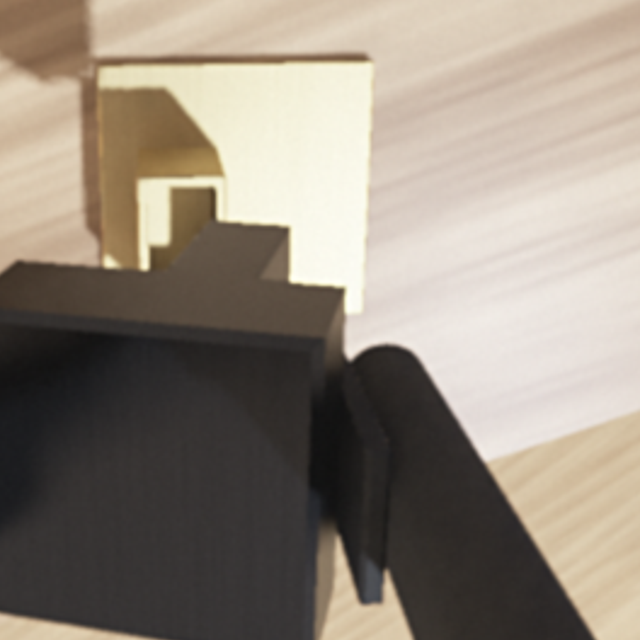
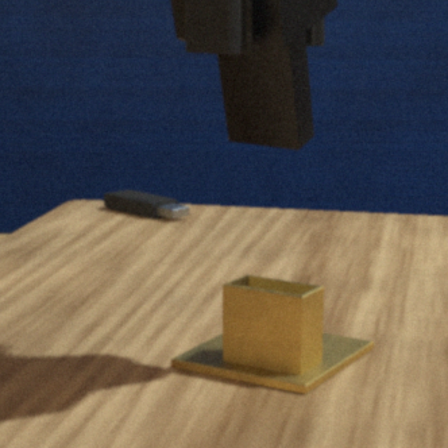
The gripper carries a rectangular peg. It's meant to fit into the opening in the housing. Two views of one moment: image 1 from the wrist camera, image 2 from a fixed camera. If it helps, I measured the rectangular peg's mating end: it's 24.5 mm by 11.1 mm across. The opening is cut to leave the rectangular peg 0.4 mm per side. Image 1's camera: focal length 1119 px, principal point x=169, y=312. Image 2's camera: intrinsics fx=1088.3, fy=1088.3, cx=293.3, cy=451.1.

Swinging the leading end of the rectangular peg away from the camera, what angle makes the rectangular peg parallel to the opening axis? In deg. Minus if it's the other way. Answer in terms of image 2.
-16

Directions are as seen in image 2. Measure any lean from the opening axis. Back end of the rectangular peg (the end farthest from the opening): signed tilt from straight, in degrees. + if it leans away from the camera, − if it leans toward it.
-16°

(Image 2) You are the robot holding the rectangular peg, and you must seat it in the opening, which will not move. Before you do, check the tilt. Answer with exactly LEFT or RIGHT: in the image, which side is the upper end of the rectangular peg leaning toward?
LEFT

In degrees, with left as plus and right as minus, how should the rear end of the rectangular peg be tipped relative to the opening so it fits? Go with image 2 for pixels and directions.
-7°

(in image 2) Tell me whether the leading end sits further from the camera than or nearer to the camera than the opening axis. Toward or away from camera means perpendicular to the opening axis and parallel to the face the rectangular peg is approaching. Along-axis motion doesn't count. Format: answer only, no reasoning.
further

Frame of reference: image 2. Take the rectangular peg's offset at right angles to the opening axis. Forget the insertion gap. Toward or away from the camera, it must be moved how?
Toward the camera

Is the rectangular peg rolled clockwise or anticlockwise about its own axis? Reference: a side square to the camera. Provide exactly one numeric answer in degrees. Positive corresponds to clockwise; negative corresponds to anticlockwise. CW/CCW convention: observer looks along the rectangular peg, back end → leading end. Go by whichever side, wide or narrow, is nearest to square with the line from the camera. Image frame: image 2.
31
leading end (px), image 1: x=249, y=310
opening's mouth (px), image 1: x=182, y=257
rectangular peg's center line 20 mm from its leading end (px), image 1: x=212, y=369
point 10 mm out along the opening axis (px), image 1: x=184, y=275
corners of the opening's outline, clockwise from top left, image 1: x=146, y=185, x=217, y=184, x=217, y=326, x=148, y=327
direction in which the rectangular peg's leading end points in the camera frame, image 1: [0.28, -0.35, 0.90]
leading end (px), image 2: x=271, y=138
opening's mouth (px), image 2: x=273, y=285
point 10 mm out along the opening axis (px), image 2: x=273, y=253
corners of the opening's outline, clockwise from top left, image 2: x=228, y=283, x=247, y=275, x=317, y=286, x=300, y=295
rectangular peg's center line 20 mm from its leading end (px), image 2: x=264, y=73
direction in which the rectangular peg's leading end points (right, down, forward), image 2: [0.09, 0.77, 0.63]
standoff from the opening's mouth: 43.5 mm
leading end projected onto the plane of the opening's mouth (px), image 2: x=269, y=277
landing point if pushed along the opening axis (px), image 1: x=227, y=225
